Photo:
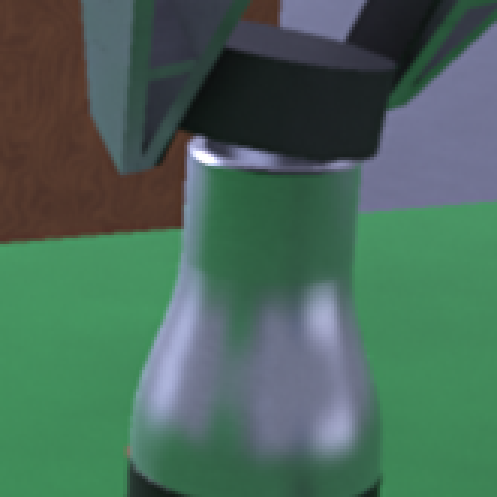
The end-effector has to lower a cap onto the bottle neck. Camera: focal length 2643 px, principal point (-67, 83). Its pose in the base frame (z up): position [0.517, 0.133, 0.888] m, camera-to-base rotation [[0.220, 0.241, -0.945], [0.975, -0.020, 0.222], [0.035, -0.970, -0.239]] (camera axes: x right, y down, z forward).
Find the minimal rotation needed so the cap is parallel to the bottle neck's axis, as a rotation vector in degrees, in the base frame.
[9, 2, 0]

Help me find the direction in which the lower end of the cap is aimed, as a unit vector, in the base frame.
[0.03, -0.15, -0.99]

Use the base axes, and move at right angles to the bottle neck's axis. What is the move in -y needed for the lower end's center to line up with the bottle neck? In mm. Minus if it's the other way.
-7.6

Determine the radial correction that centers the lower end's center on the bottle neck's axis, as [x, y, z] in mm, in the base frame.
[-14.2, 7.6, 0.0]

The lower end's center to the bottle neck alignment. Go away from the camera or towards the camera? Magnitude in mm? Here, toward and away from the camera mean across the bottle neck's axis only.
away, 16.0 mm

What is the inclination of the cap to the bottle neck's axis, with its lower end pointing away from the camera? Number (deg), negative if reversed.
-5

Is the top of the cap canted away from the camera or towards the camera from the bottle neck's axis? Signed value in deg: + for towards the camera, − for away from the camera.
-5

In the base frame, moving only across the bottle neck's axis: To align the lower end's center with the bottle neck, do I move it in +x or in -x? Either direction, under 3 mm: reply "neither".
-x

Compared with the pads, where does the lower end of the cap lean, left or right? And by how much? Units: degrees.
left, 17°

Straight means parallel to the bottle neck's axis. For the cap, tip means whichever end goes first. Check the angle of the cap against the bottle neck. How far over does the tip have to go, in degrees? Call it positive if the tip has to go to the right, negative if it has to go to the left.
+7°

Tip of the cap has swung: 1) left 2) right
1
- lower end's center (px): (259, 130)
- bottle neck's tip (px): (275, 148)
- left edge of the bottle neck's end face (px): (191, 142)
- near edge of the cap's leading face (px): (259, 151)
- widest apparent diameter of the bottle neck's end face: 168 px
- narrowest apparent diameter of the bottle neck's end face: 43 px
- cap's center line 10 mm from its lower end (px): (275, 51)
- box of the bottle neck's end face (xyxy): [191, 126, 359, 170]
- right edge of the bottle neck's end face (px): (359, 153)
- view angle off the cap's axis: 80°
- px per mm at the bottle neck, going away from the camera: 2.0
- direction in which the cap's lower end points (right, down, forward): [-0.18, 0.97, 0.17]
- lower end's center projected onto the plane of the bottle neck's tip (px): (256, 180)
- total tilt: 9°
